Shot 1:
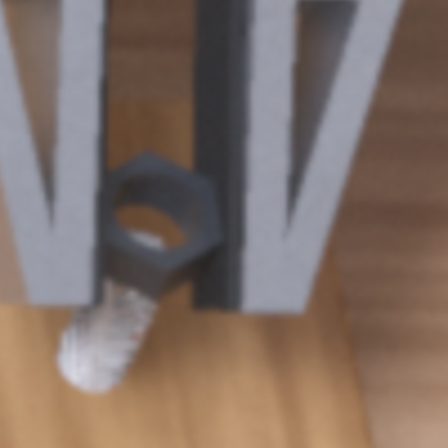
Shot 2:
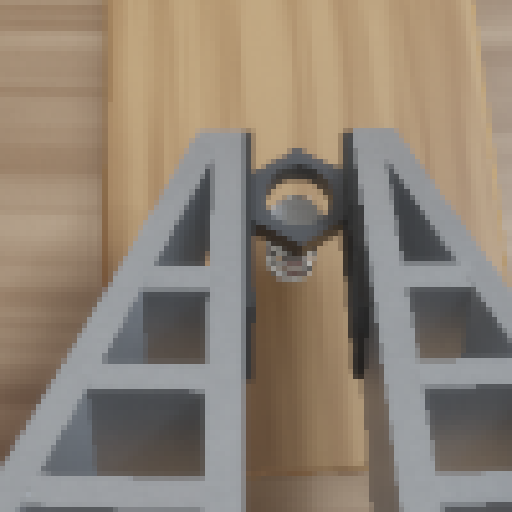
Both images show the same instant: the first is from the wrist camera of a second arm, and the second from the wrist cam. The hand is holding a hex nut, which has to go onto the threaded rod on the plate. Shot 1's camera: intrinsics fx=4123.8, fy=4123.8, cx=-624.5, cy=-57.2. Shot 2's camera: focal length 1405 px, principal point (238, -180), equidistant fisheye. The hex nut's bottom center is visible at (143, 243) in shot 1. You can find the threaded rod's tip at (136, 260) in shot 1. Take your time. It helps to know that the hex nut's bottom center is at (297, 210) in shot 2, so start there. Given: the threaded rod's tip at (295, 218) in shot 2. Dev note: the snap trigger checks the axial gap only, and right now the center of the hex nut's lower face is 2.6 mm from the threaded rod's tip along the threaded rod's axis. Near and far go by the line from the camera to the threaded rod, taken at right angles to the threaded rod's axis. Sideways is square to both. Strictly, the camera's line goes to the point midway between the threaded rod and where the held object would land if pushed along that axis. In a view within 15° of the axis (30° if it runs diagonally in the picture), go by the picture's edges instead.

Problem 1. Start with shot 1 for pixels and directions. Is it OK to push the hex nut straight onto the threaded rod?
Yes. It's lined up and straight, so slide it straight on.
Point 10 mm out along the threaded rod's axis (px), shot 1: (165, 194)
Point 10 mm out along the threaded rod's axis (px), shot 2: (299, 188)
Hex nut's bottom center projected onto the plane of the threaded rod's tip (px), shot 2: (296, 218)
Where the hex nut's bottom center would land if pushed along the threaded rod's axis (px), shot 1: (135, 260)
